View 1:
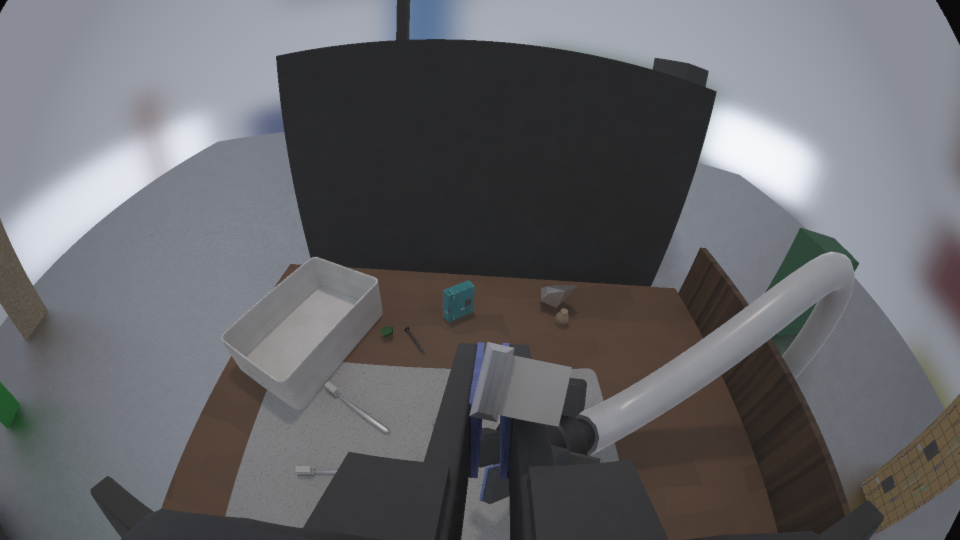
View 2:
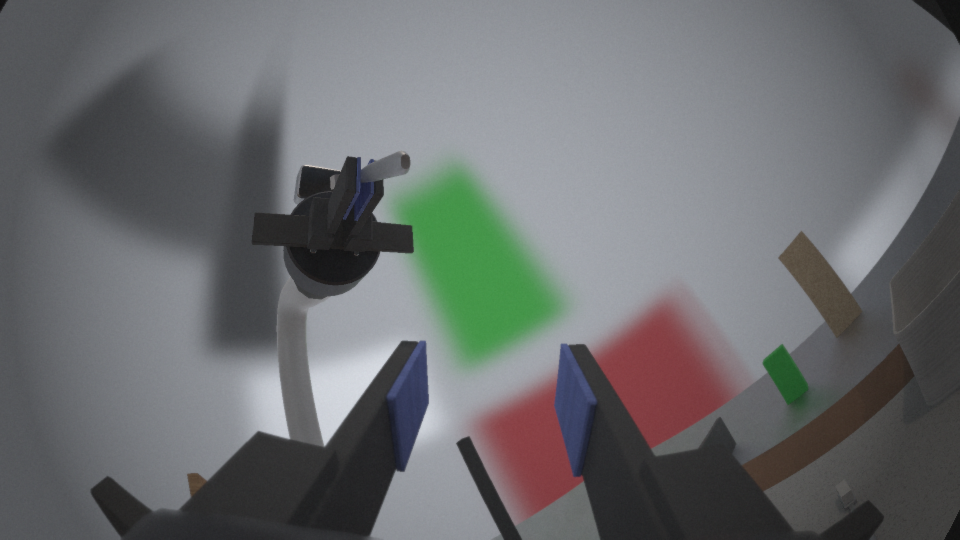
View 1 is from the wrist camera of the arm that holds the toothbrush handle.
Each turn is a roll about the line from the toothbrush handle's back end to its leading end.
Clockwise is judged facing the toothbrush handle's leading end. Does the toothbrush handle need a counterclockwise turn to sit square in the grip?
No
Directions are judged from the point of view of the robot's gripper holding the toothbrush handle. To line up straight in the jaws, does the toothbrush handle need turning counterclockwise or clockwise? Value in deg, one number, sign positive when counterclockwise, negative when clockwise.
+12
